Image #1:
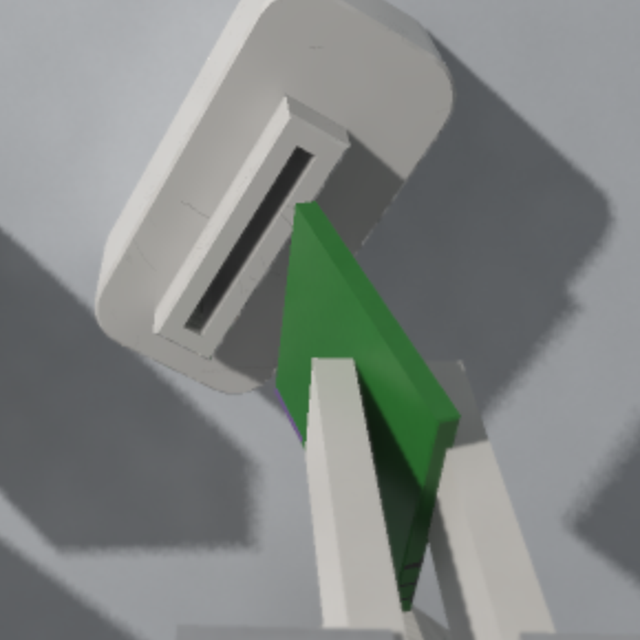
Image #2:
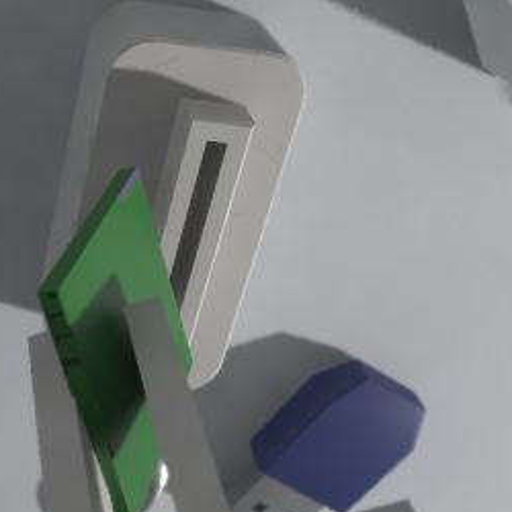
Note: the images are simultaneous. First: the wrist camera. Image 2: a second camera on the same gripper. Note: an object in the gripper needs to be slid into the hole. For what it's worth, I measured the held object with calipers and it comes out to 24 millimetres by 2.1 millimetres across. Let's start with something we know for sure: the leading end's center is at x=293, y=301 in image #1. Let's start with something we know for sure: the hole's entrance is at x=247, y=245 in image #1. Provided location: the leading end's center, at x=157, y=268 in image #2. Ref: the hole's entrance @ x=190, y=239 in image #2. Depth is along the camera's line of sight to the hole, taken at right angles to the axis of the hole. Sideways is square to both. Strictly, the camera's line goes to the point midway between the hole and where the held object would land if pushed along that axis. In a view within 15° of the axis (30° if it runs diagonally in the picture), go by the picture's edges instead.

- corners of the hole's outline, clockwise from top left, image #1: x=296, y=145, x=316, y=156, x=201, y=336, x=183, y=327
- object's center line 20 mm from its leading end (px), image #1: x=368, y=430
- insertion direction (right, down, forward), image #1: [0.01, -0.54, 0.84]
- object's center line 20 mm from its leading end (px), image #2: x=117, y=351
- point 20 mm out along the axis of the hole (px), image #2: x=225, y=326
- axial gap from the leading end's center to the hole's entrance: 8 mm
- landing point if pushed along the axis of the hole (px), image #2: x=146, y=234
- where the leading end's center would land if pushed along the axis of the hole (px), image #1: x=289, y=266
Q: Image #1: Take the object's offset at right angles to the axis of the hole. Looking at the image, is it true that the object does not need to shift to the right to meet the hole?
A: Yes
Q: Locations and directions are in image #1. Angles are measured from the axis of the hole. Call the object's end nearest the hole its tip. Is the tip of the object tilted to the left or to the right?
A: The tip is tilted to the left.
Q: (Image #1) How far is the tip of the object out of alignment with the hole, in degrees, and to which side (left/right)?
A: 16 degrees, left
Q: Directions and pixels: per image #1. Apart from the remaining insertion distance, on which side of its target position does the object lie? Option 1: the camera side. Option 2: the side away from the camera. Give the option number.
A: 2
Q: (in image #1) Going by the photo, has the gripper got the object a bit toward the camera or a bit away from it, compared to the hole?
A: A bit away from the camera, 3 mm.
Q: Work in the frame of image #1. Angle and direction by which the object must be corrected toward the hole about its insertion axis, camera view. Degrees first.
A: 28° clockwise
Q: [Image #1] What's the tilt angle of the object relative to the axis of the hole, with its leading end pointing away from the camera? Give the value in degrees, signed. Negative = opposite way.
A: -12
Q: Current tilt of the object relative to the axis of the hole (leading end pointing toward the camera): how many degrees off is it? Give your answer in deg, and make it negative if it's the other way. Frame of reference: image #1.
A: 12
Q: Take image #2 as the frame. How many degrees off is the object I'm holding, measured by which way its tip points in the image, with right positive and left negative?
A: 17°
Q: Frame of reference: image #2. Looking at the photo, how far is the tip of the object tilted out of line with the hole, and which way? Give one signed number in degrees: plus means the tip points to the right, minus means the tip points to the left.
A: 17°
